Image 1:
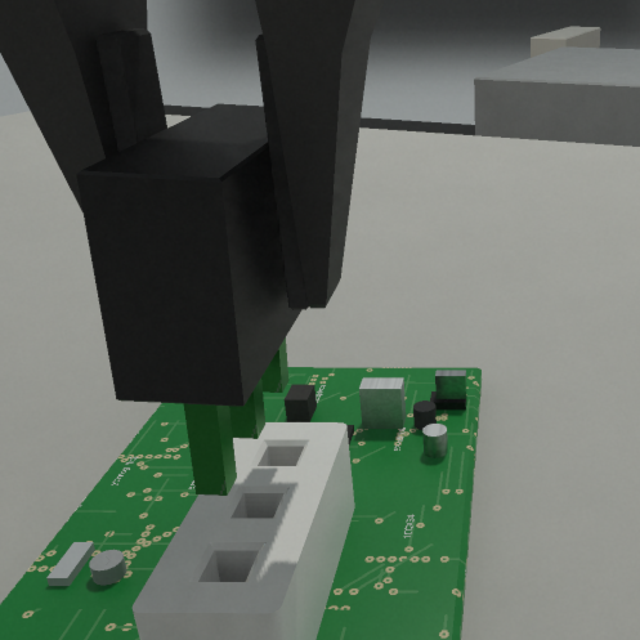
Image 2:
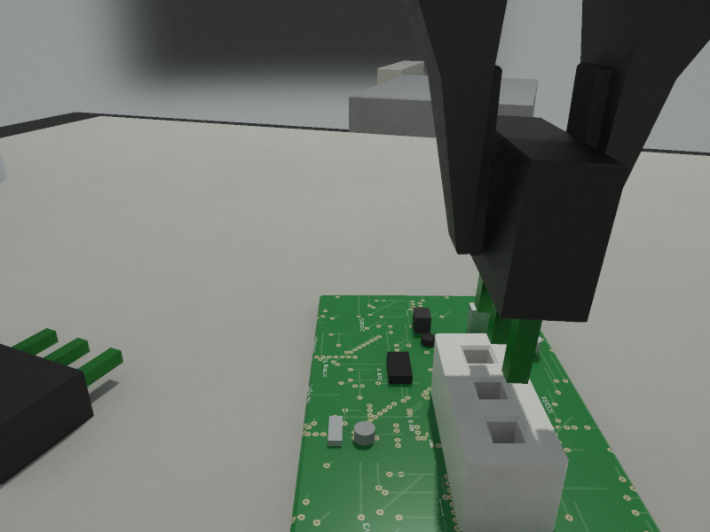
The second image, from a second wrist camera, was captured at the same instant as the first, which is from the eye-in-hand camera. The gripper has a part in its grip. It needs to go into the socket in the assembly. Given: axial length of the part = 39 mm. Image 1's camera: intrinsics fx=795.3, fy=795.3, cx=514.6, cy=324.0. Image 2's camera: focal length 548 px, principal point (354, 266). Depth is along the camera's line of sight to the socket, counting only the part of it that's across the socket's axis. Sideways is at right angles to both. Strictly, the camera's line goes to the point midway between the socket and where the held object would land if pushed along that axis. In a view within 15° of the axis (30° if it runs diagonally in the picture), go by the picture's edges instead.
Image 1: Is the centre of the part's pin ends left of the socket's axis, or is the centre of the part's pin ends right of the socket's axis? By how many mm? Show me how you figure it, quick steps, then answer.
Lower end at (248, 430), socket at (257, 501)
Gap along the axis ≈ 11.2 mm
Pushed straight in, it lands at (259, 500)
Its miss has a component of 2.2 px right
Scale that way ≈ 7.74 px/mm
Offset = 2.2 / 7.74 = 0.3 mm
=> 0.3 mm right
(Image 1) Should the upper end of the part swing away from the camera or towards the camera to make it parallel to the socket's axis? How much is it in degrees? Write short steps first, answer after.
If it were straight, the part would be seen about 60° from end-on
It's seen about 58° from end-on
Its upper end leans 60 - 58 = 2° towards the camera, so its lower end points away from the camera
=> 2 degrees away
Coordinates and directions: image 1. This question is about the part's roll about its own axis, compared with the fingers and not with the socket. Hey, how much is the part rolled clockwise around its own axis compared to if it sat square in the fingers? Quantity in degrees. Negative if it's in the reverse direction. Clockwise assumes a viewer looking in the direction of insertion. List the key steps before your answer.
Across its lower end, its midline runs from (234, 430) to (261, 431)
Square in the fingers, that would run from (234, 430) to (261, 431)
So it's rolled about 0°
=> 0
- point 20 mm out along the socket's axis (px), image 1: (236, 372)
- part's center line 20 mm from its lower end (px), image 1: (233, 290)
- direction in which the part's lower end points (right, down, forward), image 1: [-0.06, 0.91, 0.42]
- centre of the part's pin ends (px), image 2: (497, 339)
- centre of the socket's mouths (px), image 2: (490, 387)
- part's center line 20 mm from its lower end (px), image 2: (516, 242)
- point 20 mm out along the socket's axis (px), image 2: (502, 299)
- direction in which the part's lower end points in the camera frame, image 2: [-0.06, 0.91, 0.42]
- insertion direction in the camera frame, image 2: [0.00, 0.91, 0.41]
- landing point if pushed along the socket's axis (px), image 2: (491, 387)
